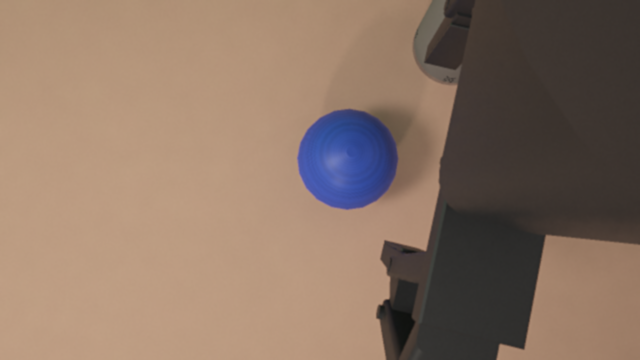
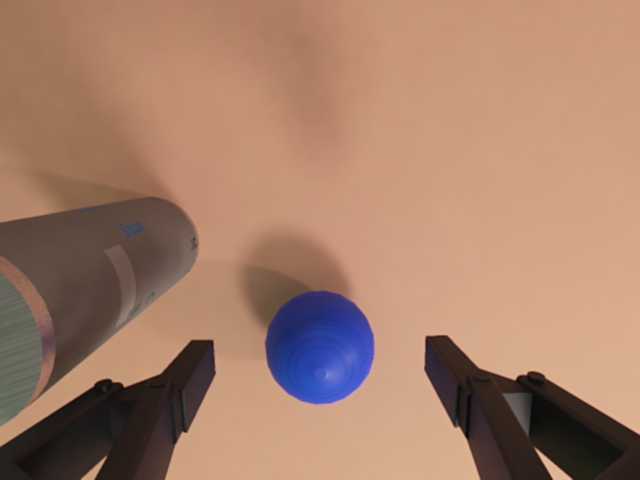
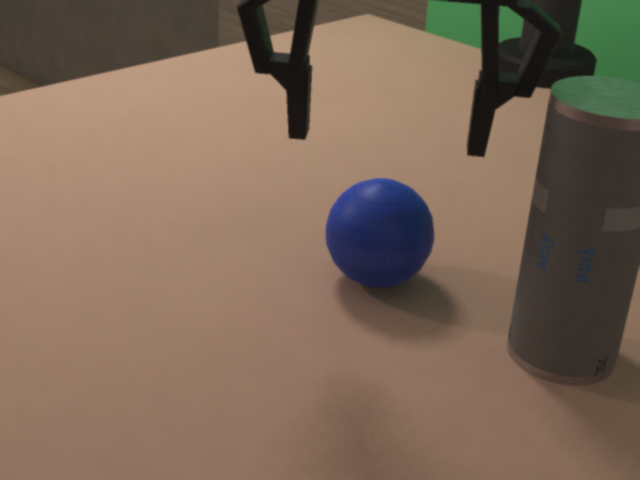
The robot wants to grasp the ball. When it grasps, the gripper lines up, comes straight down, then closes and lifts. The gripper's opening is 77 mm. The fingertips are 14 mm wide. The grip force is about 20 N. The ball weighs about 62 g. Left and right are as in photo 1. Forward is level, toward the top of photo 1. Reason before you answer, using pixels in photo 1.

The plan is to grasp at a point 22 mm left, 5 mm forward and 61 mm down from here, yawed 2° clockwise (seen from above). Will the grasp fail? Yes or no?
Open fingertips: (337, 225) and (370, 98)
Their height above the table: 31 mm
Way in: clear.
The fingers overlap it by 27 mm from their tips.
Width at the pads: 58 mm
Once gripped, the pads press on it about 10° from head-on.
Weight: about 62 g
Center of mass: (347, 159), 4 mm horizontally from the middle of where it's gripped
The pads can hold that.
Answer: No
